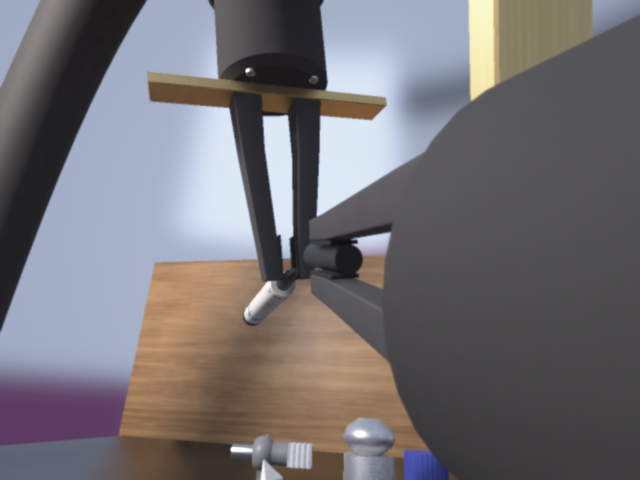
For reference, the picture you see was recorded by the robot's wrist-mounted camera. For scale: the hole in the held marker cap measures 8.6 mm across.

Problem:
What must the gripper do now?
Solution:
Tilt the held marker cap's rear end 20.5° toward the top of the picture, pivoting on its leading end. Move the held marker cap 0.8 mm to the left and 1.3 mm toward the top of the picture. Then slide it straight on.

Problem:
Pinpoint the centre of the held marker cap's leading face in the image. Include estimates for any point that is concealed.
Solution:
(314, 255)

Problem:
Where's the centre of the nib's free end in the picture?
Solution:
(296, 270)

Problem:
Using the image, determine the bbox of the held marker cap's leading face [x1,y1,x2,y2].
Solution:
[303, 243, 326, 267]

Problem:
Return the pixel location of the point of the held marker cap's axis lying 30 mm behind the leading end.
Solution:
(340, 258)

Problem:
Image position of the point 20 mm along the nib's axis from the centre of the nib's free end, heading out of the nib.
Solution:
(308, 257)

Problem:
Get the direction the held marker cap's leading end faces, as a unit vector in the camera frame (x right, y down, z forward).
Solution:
[-0.31, -0.01, 0.95]

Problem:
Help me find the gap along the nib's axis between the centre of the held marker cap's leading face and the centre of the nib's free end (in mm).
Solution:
27.5 mm

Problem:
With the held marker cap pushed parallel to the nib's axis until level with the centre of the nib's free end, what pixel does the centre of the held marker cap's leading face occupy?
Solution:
(297, 272)

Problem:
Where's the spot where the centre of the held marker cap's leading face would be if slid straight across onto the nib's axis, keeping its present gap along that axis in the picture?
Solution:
(313, 252)

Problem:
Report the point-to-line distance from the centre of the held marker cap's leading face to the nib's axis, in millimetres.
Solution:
1.5 mm
